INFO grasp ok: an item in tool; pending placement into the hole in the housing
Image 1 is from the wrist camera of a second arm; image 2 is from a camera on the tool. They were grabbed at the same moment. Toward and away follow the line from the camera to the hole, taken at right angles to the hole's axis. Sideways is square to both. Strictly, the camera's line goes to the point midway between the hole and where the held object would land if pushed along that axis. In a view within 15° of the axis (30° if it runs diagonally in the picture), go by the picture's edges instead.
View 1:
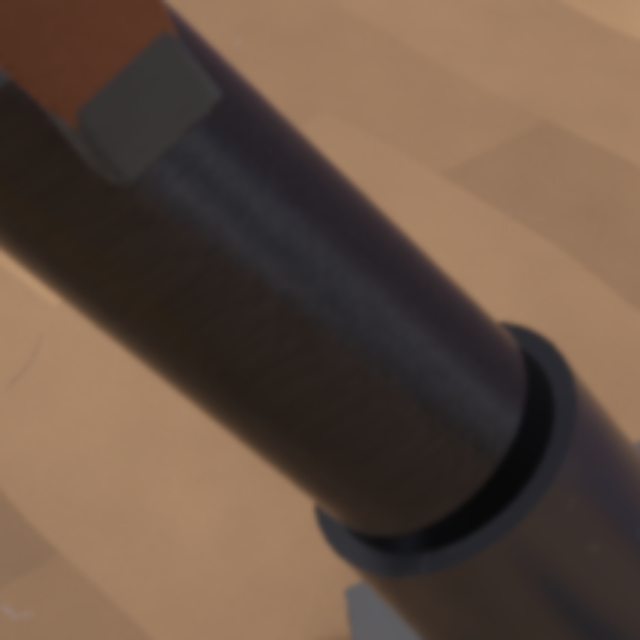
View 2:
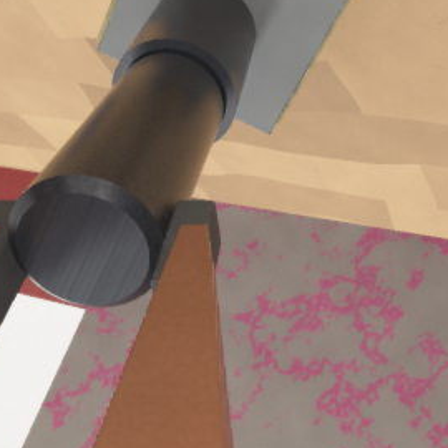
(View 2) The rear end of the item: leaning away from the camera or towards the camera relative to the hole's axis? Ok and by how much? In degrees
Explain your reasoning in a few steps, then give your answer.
Tip at (172, 101)
50 mm back along its center line: (112, 202)
If it were straight, that would be at (116, 224)
The difference has a component of 18.4 px towards the camera
At about 4.55 px/mm, that's 18.4 / 4.55 = 4.0 mm
Its rear end leans asin(4.0 / 50) = 5° that way, so its tip points away from the camera
So: 5° towards
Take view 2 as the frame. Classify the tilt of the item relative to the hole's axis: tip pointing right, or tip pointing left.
right
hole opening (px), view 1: (440, 443)
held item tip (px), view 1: (428, 430)
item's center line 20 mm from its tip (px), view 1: (303, 320)
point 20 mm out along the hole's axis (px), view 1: (330, 319)
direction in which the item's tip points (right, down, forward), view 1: [0.62, 0.60, 0.52]
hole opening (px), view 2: (174, 98)
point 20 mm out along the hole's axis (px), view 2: (155, 138)
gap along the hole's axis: 2.2 mm
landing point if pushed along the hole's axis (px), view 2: (174, 97)
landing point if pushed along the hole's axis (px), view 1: (440, 443)
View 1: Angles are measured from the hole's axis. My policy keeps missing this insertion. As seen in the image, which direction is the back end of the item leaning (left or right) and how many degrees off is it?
Left, 5 degrees
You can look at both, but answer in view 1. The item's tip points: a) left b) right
b
